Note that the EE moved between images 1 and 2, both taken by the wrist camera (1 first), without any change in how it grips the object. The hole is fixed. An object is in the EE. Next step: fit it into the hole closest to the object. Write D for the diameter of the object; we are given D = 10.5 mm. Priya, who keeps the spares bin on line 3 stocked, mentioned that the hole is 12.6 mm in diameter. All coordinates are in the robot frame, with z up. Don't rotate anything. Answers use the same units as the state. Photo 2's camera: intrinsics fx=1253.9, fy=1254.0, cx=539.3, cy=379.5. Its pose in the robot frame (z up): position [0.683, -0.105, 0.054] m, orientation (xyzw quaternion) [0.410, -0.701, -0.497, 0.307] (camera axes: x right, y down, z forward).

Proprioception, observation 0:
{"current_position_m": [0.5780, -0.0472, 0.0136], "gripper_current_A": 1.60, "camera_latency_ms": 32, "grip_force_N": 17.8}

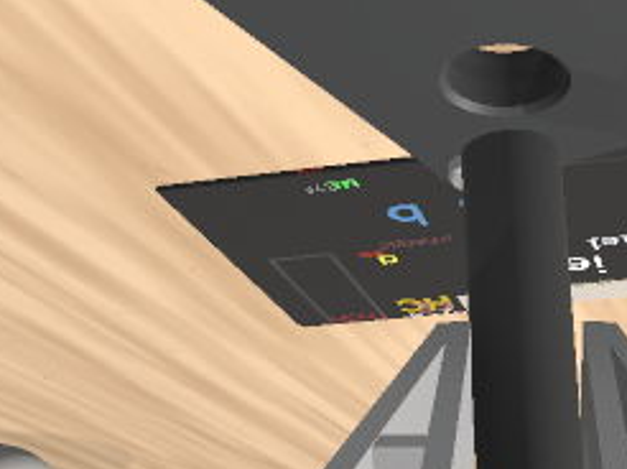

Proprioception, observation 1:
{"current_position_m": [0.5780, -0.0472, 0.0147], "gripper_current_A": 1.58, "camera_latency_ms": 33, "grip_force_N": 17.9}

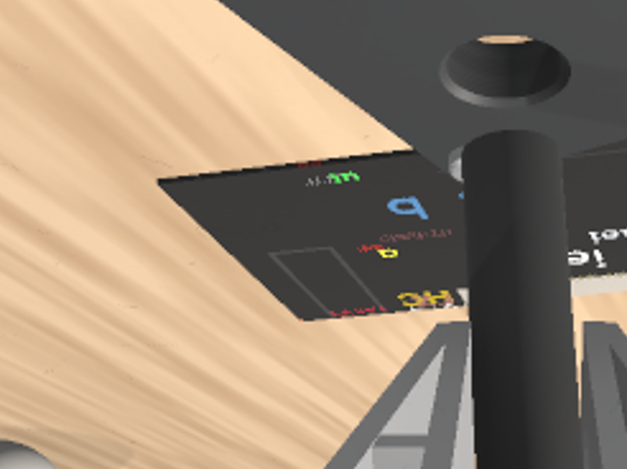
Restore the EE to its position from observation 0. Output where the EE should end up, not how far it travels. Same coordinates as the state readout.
[0.5780, -0.0472, 0.0136]
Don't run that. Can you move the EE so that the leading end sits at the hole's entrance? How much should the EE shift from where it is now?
[0.0008, 0.0001, -0.0094]
